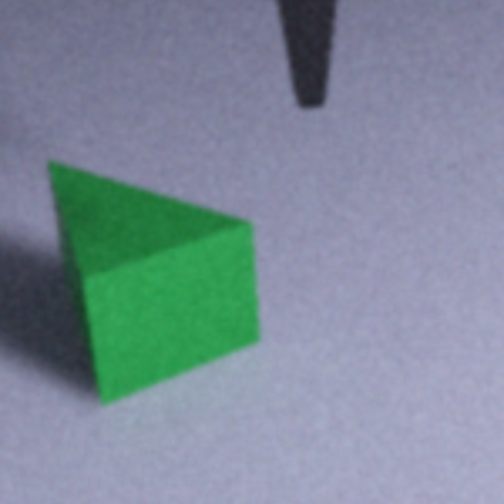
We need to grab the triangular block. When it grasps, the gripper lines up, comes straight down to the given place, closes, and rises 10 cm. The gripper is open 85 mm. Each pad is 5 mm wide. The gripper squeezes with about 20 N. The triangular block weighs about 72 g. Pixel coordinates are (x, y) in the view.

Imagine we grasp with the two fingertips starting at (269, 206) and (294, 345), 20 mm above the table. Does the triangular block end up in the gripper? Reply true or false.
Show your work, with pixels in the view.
Way in: clear.
Between the pads: nothing. They close 5 mm to the side of it.
Answer: false
